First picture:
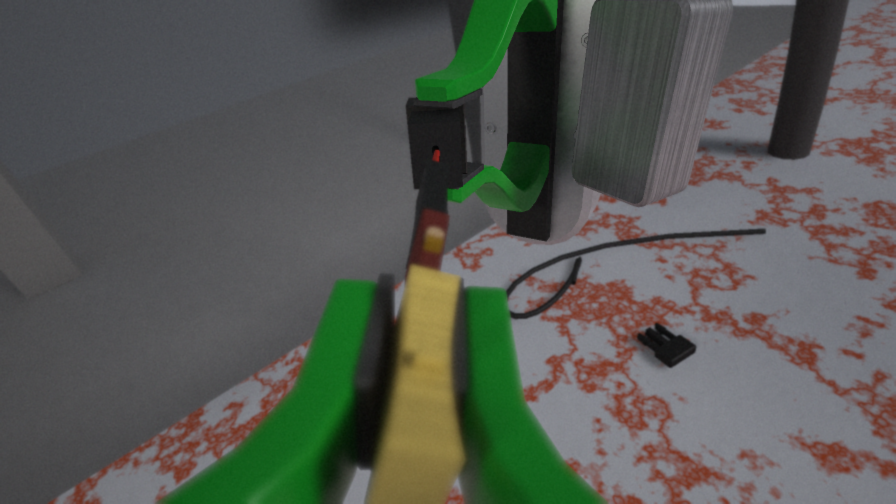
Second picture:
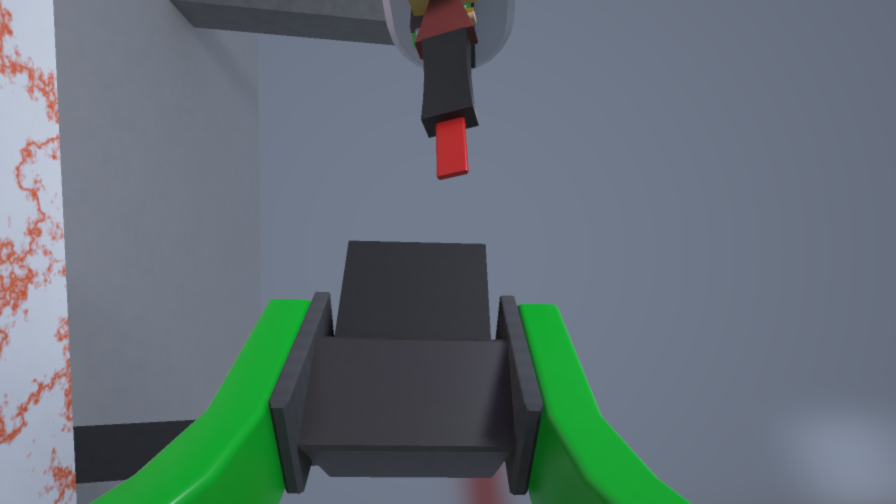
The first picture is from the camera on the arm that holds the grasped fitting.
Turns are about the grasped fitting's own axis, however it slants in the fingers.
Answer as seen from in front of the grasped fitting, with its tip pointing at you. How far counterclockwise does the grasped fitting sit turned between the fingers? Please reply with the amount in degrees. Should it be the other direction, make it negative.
12

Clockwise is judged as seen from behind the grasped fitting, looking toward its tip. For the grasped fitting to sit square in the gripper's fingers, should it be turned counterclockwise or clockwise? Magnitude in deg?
Counterclockwise, 12°

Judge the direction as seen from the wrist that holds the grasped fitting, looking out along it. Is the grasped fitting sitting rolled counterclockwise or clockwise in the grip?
Clockwise
